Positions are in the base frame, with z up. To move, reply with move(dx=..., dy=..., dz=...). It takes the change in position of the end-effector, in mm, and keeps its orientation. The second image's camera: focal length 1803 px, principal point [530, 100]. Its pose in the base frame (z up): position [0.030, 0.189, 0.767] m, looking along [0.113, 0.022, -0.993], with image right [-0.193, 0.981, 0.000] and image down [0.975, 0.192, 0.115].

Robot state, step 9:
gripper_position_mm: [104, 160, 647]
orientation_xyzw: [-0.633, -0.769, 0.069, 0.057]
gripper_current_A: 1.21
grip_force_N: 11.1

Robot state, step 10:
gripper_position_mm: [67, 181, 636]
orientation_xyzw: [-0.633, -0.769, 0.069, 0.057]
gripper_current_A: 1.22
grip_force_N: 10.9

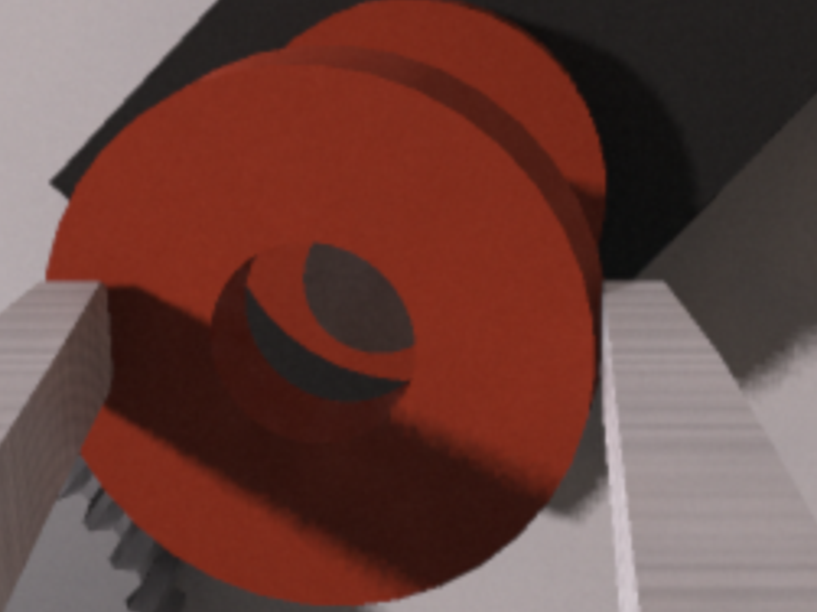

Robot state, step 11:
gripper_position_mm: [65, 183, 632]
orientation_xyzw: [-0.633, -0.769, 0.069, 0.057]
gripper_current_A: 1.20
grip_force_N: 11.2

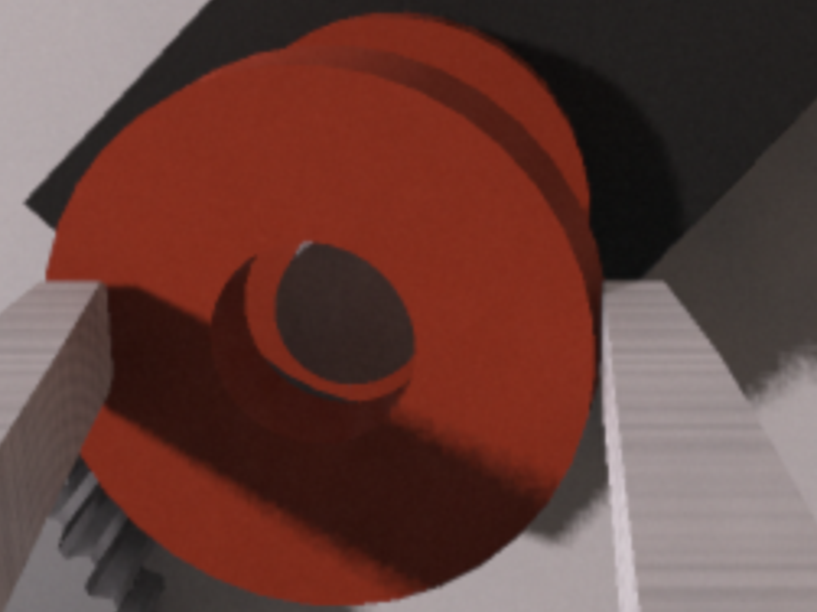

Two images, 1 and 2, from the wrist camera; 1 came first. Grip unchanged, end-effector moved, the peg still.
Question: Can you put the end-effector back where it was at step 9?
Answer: move(dx=39, dy=-23, dz=15)

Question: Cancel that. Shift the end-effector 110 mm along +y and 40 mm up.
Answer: move(dx=0, dy=110, dz=40)

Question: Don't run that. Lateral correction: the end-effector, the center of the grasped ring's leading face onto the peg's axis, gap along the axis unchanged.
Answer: move(dx=2, dy=0, dz=0)
